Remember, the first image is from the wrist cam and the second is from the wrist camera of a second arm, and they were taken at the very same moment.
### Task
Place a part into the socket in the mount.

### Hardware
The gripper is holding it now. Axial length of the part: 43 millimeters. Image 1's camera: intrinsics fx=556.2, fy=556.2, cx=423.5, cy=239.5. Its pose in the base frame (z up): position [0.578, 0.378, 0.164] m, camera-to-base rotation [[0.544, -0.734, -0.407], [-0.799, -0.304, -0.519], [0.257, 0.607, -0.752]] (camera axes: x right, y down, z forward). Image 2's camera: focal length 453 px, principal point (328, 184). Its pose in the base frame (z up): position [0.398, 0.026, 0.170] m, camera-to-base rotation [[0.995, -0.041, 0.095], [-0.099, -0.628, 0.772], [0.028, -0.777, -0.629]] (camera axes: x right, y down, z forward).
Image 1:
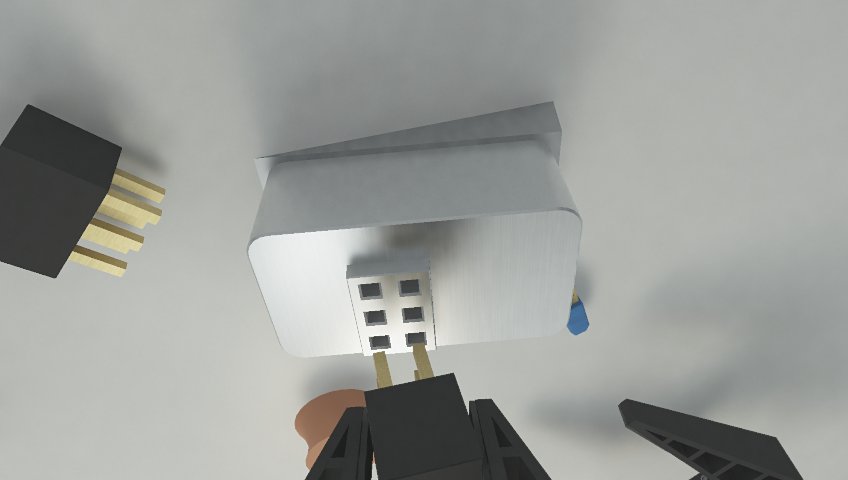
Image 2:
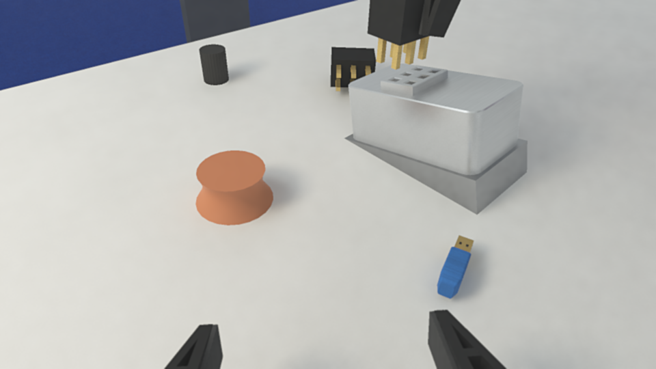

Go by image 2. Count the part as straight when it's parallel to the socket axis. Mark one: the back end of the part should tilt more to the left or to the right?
left
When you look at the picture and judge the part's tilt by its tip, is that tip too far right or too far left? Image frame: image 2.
The tip is too far left.
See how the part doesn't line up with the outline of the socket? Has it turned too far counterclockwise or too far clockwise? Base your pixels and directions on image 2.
clockwise
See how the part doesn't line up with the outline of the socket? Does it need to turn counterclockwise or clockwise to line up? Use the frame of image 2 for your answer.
counterclockwise
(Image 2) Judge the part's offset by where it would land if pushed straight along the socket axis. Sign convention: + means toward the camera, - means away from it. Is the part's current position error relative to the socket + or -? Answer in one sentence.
The error is +.
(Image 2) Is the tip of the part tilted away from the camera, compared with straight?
Yes
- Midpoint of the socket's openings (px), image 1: (394, 316)
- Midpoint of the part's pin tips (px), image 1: (401, 376)
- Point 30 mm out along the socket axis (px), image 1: (395, 397)
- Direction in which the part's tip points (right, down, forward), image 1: [-0.23, -0.60, 0.77]
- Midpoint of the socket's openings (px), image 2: (414, 75)
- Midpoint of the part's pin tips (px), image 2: (401, 60)
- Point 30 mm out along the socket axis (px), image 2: (413, 26)
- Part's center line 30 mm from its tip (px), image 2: (407, 8)
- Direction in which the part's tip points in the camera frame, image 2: [-0.02, 0.80, 0.61]
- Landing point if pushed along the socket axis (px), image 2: (402, 81)
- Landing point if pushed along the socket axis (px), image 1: (400, 343)
